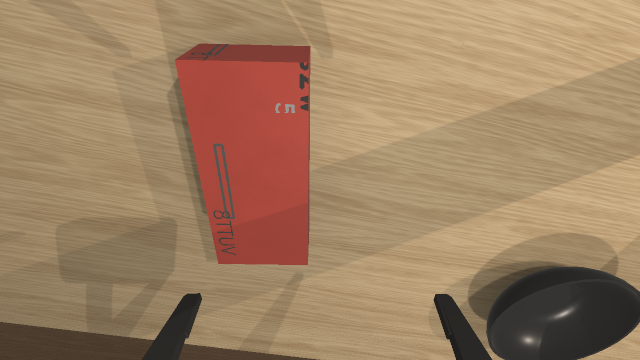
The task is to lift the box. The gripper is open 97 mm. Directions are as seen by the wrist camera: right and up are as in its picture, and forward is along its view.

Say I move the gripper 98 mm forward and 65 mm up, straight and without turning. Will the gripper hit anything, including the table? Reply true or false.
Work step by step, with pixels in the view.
Path of the gripper's tip: (318, 296) to (318, 157)
Height above the table: 122 mm to 4 mm
After 82 mm, a finger hits the box at (239, 187).
Answer: true

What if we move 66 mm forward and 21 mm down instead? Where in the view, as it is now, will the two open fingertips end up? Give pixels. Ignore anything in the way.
(240, 292) and (396, 293)
